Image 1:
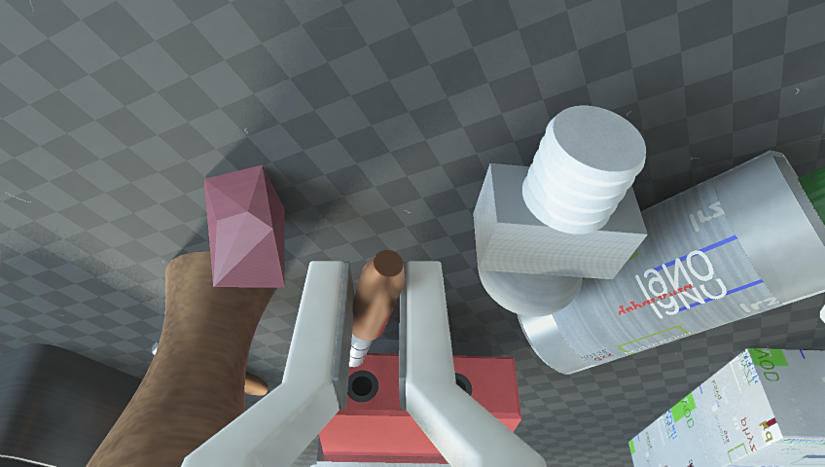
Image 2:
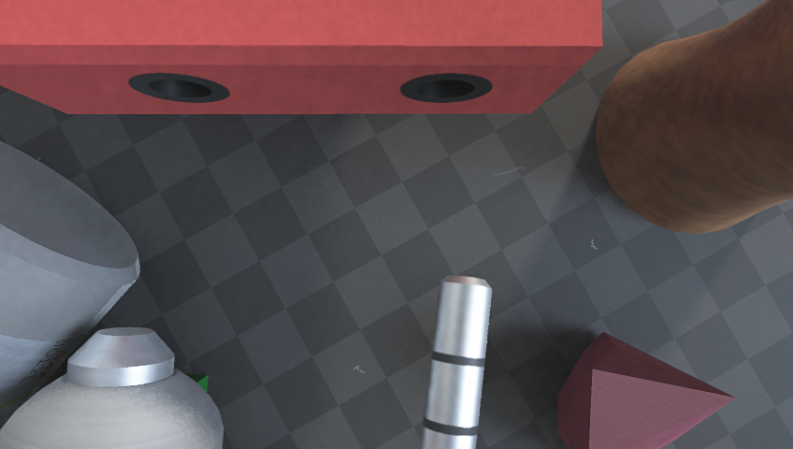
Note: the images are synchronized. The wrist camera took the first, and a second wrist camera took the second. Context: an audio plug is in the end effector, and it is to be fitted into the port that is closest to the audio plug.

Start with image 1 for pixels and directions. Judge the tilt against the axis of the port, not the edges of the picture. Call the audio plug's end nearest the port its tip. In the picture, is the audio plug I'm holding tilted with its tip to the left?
Yes
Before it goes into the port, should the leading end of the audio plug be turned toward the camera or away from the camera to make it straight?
toward
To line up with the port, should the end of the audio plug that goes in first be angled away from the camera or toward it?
toward
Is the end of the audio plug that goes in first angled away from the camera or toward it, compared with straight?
away
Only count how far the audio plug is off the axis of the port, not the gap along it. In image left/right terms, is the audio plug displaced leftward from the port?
Yes
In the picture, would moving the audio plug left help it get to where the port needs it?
No
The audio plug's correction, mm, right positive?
2.2 mm
